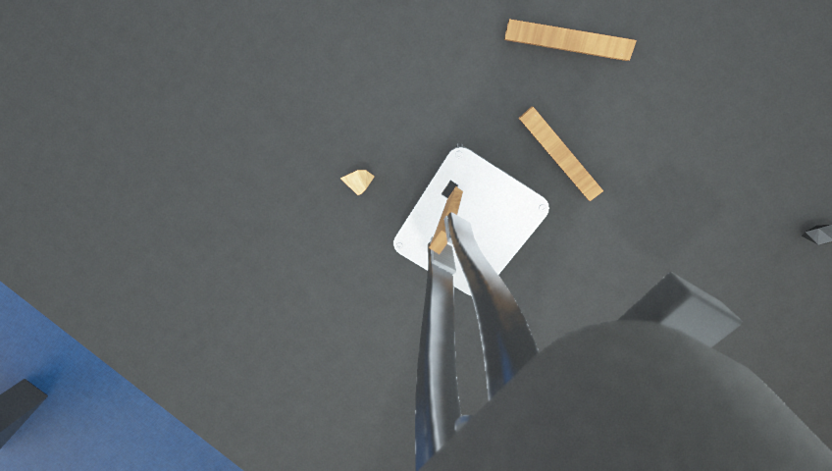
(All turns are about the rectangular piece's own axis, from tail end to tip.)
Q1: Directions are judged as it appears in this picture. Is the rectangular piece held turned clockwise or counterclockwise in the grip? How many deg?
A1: 0.0 degrees
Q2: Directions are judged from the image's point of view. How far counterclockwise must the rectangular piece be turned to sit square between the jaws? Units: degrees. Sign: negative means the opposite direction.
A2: 0.0
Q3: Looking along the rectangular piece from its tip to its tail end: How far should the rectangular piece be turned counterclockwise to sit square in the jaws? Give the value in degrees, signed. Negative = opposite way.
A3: 0.0
